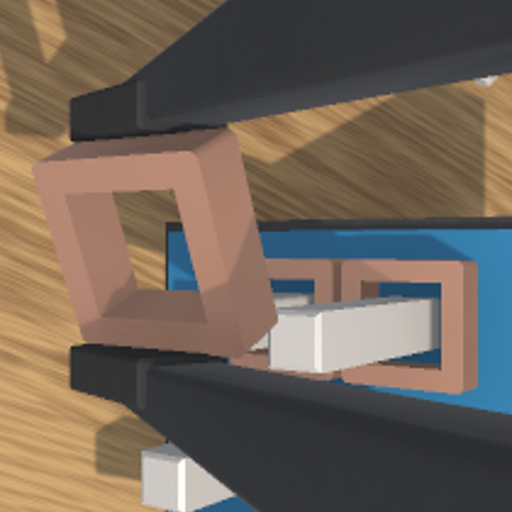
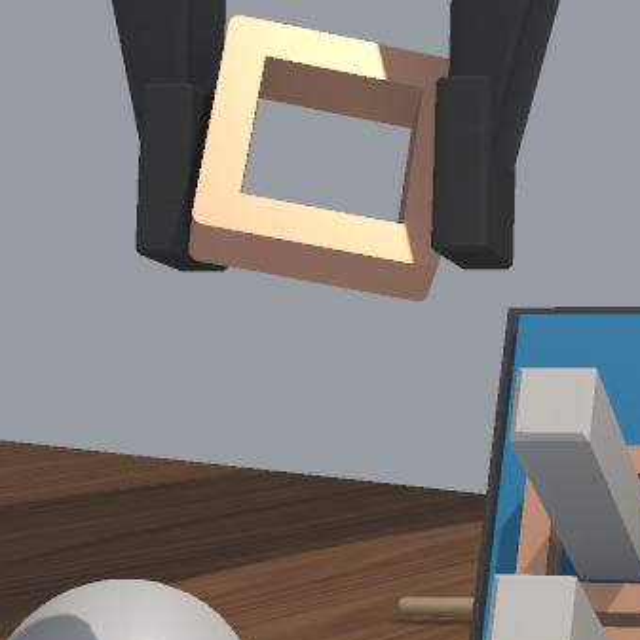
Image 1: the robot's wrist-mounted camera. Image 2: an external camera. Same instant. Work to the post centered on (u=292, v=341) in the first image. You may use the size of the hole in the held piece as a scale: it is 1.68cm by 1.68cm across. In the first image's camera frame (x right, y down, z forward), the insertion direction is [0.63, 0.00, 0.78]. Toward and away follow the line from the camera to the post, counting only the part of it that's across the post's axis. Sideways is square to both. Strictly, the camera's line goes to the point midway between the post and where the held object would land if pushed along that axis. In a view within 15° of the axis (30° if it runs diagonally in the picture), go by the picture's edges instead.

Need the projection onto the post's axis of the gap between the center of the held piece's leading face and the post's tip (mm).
41
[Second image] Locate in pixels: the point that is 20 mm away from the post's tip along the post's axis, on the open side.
x=518, y=326
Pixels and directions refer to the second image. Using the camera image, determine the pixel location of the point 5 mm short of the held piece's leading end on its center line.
x=330, y=156
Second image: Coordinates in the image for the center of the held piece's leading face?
x=324, y=179
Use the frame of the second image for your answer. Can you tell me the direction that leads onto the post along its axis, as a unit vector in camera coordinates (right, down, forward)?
[0.17, 0.40, 0.90]
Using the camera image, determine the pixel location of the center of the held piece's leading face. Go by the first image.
x=173, y=230
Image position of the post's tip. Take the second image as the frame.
x=551, y=401
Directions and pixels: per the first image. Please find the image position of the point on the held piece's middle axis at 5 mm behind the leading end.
x=150, y=246
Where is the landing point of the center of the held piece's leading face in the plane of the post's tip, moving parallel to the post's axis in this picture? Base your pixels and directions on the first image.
x=330, y=233
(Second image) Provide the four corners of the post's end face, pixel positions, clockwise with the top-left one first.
x=522, y=370, x=588, y=371, x=582, y=432, x=515, y=432
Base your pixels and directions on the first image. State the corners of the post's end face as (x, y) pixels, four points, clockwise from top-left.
x=270, y=314, x=314, y=316, x=314, y=368, x=270, y=364
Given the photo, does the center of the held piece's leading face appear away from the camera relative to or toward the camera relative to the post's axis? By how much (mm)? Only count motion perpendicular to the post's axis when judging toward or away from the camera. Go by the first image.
9 mm toward
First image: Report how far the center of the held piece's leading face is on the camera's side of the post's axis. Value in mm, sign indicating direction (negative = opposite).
9
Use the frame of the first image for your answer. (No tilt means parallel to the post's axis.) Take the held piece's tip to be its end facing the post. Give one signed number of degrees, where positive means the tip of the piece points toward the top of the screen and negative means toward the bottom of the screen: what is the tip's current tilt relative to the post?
23
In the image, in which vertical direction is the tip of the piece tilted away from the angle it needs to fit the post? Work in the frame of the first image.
Up
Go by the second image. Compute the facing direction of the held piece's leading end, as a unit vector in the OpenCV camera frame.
[-0.23, 0.37, 0.90]
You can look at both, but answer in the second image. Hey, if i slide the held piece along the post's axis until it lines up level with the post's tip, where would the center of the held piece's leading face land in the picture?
x=420, y=351
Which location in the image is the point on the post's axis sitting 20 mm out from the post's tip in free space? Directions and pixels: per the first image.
x=223, y=351
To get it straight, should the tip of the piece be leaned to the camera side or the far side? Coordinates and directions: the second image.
Lean it 12° to the camera side.
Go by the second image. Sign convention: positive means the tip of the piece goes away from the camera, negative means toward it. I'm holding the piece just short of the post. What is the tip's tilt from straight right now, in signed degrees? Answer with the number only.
12
